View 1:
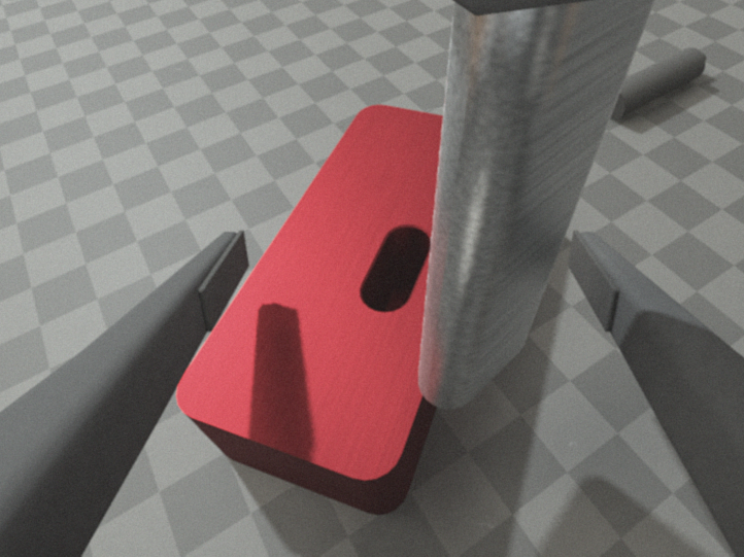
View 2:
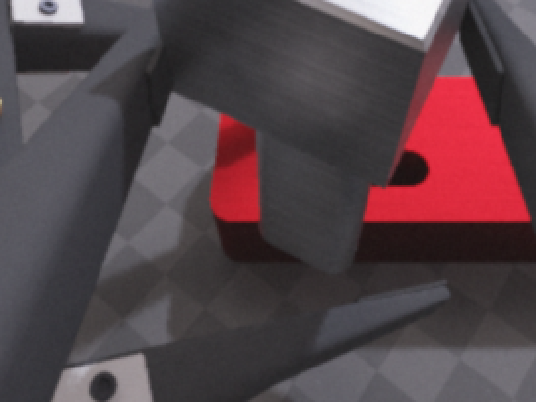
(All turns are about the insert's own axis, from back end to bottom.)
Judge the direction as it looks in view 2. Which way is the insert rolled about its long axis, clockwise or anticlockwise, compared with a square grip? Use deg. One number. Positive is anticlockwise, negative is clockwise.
-25.6
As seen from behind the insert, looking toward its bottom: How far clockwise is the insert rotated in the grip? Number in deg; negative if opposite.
+25.6
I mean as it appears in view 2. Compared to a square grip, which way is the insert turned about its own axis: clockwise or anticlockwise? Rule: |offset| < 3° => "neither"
Clockwise
